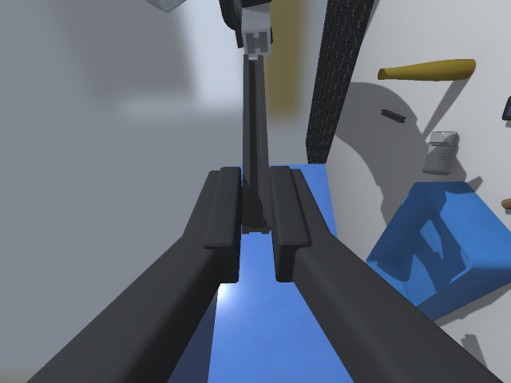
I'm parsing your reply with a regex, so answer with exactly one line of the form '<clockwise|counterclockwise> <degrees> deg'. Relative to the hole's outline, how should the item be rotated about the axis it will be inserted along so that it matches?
counterclockwise 9.2 deg
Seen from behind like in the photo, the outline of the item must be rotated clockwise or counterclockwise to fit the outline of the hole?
counterclockwise
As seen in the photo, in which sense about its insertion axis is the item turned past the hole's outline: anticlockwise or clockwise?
clockwise
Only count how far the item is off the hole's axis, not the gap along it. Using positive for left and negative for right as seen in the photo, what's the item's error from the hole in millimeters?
+2 mm
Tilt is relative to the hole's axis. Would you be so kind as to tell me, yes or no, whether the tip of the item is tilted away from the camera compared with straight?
Yes
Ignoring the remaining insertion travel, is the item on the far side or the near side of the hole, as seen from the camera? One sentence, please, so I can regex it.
It is on the near side.
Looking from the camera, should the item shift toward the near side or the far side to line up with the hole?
Far side
